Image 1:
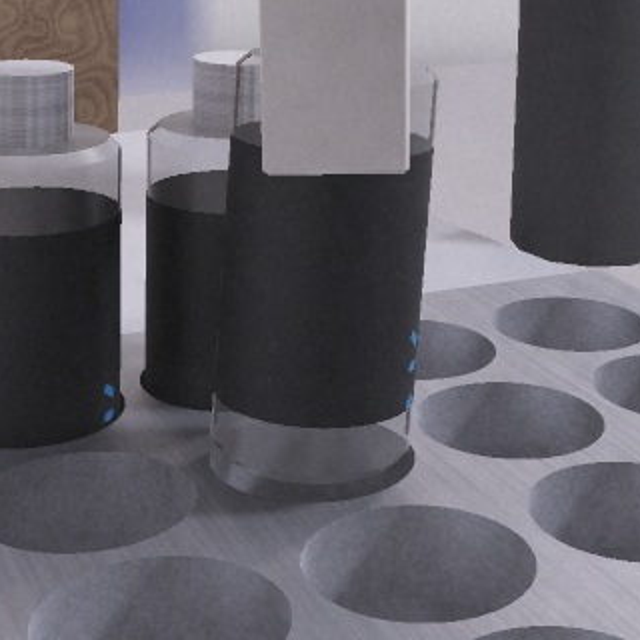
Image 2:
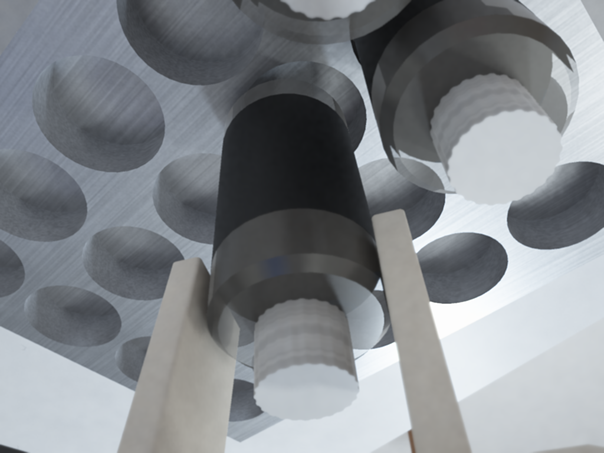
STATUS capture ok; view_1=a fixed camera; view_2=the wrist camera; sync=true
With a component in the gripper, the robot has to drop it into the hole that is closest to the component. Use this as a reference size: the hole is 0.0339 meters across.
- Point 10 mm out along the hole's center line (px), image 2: [303, 142]
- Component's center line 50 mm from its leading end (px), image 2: [296, 270]
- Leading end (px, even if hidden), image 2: [285, 133]
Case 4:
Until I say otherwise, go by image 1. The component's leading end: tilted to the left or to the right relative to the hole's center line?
Left
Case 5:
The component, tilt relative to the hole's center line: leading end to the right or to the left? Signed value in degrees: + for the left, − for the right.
3
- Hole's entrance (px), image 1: [313, 455]
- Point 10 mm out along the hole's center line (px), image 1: [314, 398]
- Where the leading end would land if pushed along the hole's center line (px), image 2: [285, 126]
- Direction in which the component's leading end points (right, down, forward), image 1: [-0.08, 0.99, 0.11]
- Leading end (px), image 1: [309, 448]
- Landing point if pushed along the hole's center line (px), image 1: [309, 468]
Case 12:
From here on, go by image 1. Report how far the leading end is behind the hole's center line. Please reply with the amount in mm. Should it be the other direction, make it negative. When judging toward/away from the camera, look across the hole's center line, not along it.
-4.7
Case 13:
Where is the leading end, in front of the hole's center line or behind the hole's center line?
In front
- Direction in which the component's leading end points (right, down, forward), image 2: [-0.06, -0.66, 0.75]
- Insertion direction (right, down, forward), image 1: [-0.04, 0.99, 0.15]
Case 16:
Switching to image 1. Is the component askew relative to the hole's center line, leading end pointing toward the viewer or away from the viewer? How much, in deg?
Toward, 2°
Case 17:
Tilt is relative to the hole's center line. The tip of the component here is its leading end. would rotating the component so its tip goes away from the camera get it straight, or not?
yes
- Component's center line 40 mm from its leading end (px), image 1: [327, 206]
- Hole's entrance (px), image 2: [303, 123]
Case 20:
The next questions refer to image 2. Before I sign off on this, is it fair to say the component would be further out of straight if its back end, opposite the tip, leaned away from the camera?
Yes
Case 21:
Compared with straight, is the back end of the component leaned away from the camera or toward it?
Away from the camera
